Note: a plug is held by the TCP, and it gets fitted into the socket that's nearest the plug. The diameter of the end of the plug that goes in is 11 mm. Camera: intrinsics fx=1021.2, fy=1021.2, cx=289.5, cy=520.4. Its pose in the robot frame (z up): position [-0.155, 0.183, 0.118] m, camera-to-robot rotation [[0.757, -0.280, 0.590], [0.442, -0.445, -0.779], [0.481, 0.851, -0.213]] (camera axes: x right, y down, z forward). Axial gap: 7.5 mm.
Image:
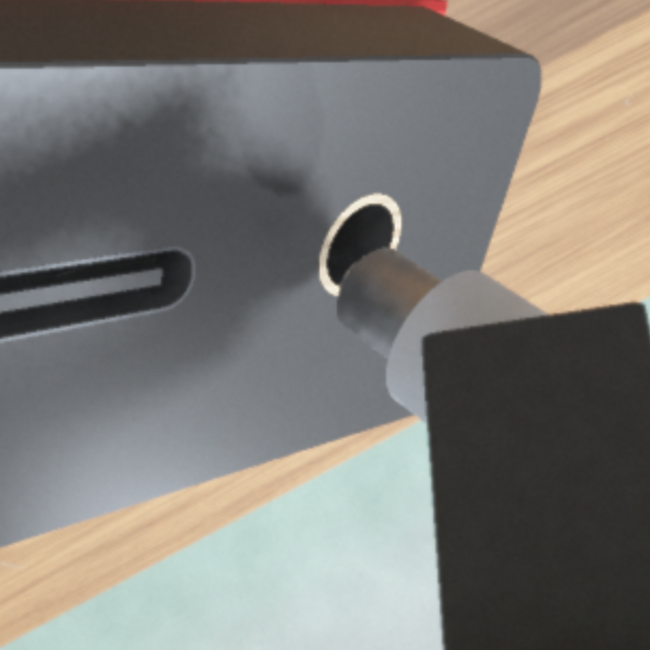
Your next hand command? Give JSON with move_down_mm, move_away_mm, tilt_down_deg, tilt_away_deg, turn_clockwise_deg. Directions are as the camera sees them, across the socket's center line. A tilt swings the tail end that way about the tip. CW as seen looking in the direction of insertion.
{"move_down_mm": -3.7, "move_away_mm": 5.4, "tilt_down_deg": 0, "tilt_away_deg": -1, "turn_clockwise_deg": 0}
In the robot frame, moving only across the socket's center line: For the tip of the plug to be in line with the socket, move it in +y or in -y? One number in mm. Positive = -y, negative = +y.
-0.5
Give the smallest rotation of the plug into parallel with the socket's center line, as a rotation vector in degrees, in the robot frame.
[-1, 0, 0]
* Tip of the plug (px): (361, 283)
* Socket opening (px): (360, 246)
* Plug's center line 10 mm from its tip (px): (418, 323)
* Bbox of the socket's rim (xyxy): [326, 203, 394, 287]
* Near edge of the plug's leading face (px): (345, 273)
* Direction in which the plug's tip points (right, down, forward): [-0.63, -0.58, 0.52]
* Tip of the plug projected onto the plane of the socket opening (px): (322, 256)
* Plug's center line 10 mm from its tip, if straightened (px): (418, 322)
